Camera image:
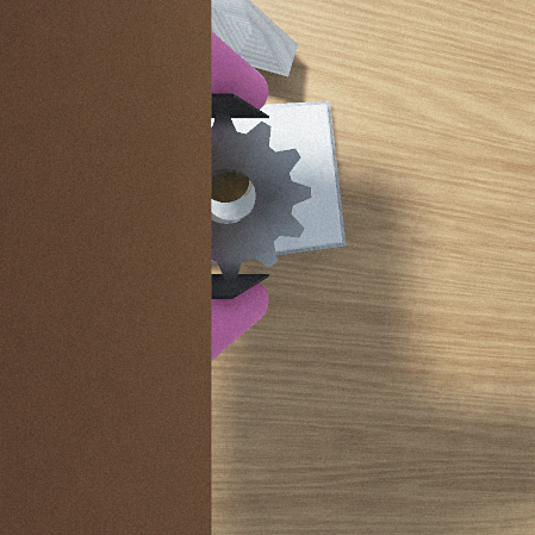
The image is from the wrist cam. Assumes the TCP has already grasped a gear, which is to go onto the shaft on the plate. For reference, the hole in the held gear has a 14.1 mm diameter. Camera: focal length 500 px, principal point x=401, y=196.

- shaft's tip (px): x=225, y=179
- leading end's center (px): x=231, y=196
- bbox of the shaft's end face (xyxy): [200, 156, 249, 202]
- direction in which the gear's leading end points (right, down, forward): [-0.27, 0.00, 0.96]
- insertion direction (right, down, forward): [-0.27, -0.01, 0.96]
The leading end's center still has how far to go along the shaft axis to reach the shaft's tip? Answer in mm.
Hard to tell from nearly end-on: roughly 0 to 13 mm. A side view would settle it.
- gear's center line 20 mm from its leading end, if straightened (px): x=226, y=197
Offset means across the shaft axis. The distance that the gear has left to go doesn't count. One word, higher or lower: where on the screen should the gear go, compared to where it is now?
higher
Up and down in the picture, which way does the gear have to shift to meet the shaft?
Up
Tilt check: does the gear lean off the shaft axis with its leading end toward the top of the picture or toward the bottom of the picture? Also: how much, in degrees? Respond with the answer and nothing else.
down, 1°
